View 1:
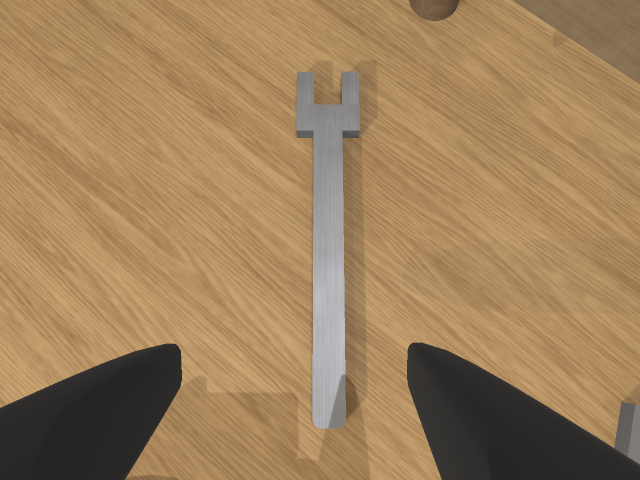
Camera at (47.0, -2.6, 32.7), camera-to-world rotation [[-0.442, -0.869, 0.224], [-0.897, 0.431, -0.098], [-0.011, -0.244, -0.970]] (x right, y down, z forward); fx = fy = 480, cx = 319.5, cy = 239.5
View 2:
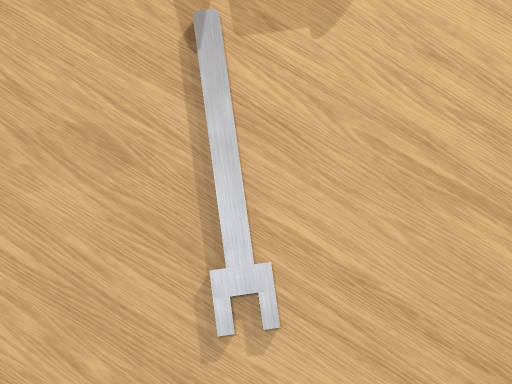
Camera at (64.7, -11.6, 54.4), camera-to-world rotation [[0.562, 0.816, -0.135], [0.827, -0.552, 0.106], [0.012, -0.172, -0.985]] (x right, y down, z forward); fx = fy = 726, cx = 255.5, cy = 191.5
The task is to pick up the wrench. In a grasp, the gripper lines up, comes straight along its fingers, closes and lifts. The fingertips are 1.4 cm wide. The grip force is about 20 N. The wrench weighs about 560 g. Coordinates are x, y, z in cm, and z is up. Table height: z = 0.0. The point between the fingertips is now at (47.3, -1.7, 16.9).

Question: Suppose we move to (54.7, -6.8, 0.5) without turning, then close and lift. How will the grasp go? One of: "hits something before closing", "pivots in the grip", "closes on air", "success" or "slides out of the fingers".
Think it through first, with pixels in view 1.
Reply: Open fingertips: (278, 230) and (381, 230)
Their height above the table: 0.5 cm
Way in: clear.
The fingers overlap it by 1.0 cm from their tips.
Width at the pads: 2.0 cm
Once gripped, the pads press on it head-on.
Weight: about 560 g
Center of mass: (328, 219)
The pads can hold that.
Answer: success

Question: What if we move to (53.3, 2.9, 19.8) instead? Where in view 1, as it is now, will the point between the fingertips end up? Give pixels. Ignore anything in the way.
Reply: (45, 241)
